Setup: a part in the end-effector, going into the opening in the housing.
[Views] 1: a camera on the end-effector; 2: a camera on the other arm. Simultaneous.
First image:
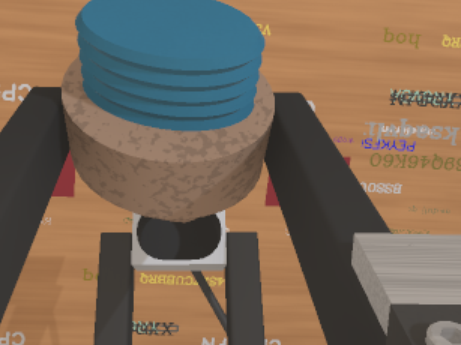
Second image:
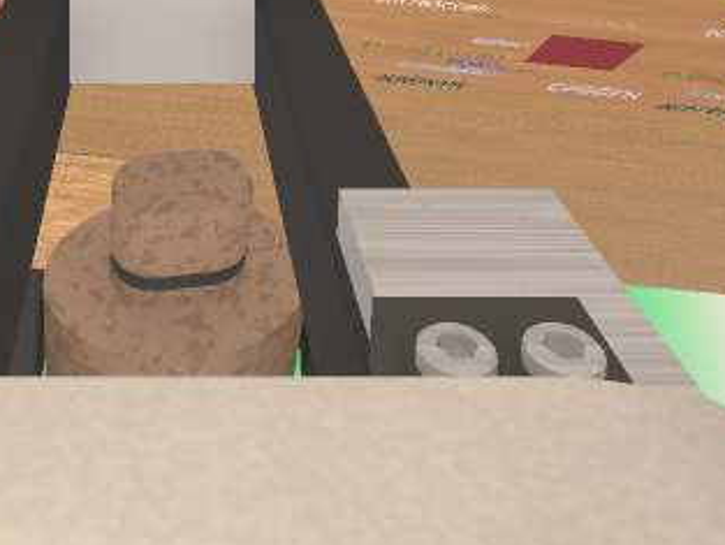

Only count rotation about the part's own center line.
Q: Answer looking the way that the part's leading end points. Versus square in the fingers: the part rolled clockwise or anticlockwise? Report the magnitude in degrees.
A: clockwise, 10°

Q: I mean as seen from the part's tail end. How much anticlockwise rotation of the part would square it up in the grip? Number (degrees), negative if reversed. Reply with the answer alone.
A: +10

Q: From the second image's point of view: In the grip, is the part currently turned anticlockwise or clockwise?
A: anticlockwise

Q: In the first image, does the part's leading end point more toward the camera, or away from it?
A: away

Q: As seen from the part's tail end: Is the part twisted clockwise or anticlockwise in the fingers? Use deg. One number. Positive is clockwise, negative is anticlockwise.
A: +10
